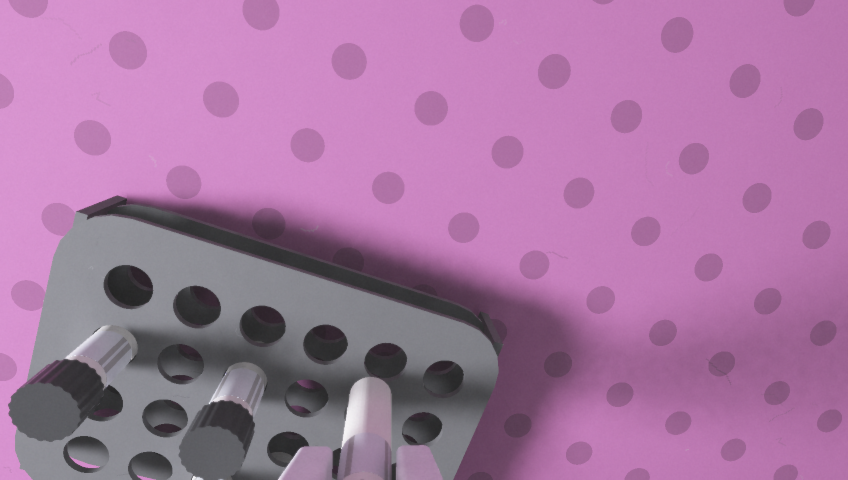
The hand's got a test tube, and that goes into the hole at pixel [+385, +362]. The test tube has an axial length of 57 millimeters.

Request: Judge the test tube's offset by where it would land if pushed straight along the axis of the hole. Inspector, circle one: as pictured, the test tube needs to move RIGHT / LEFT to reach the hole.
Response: Right
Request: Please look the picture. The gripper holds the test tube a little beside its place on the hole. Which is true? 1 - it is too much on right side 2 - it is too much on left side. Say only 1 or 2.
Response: 2
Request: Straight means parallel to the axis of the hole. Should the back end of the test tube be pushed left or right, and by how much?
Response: Right, 2°
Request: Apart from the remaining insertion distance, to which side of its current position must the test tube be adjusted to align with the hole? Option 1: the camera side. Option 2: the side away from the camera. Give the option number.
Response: 1
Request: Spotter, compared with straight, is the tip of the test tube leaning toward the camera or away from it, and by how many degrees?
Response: Away from the camera, 2°
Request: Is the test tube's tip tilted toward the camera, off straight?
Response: No.
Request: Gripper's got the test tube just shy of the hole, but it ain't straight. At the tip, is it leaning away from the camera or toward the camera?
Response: Away
